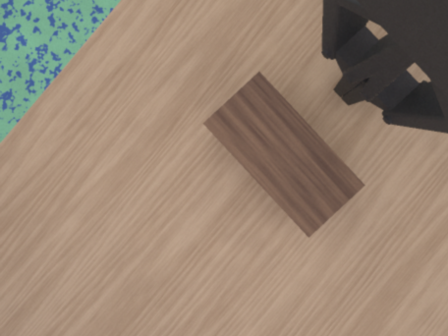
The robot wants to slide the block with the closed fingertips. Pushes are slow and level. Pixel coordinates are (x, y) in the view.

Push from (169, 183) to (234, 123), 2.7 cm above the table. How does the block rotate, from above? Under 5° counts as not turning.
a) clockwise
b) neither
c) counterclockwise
a
